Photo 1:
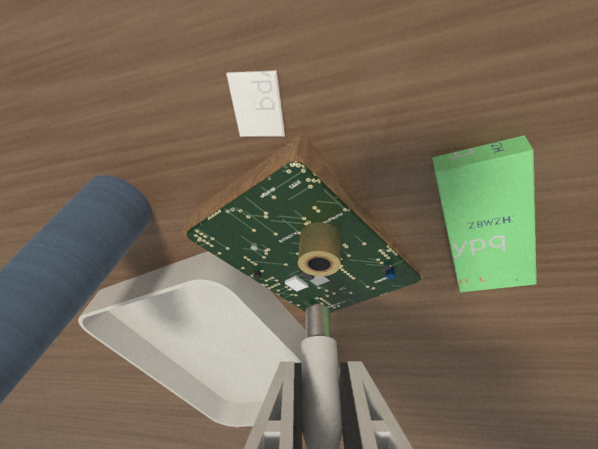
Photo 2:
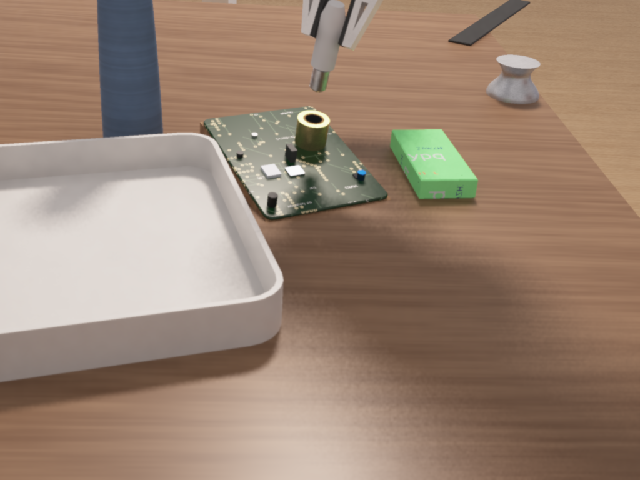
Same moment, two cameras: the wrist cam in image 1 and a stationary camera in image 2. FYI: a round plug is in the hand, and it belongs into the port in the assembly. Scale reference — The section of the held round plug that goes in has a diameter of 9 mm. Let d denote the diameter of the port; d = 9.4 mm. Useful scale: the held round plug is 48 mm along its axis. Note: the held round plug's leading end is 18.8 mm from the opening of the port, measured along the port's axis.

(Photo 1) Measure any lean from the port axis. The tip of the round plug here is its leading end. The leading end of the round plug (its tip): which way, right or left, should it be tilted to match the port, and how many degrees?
Right, 4°
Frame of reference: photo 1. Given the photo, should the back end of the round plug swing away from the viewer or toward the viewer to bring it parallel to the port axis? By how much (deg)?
0°
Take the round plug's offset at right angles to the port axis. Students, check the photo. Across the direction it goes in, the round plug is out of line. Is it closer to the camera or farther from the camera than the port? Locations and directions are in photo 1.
Farther
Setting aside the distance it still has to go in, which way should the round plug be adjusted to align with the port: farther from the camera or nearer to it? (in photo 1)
Nearer
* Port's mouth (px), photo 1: [319, 264]
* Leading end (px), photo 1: [317, 307]
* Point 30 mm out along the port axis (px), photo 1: [316, 334]
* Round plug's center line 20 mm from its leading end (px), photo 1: [319, 360]
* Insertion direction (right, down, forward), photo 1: [0.07, -0.74, 0.66]
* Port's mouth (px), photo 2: [313, 118]
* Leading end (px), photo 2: [317, 89]
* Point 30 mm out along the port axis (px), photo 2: [321, 68]
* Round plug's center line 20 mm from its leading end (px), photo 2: [325, 54]
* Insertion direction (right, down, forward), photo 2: [-0.13, 0.77, 0.62]
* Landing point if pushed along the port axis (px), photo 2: [312, 120]
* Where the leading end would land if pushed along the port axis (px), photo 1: [319, 266]
